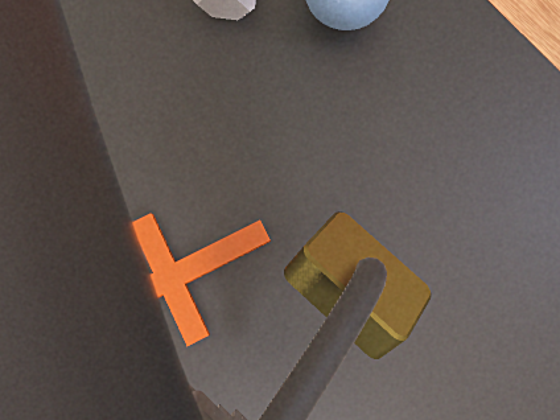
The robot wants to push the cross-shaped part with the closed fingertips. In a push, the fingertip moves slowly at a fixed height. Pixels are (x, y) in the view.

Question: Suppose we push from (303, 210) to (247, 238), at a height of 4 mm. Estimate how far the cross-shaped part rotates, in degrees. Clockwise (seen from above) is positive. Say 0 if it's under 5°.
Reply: 0
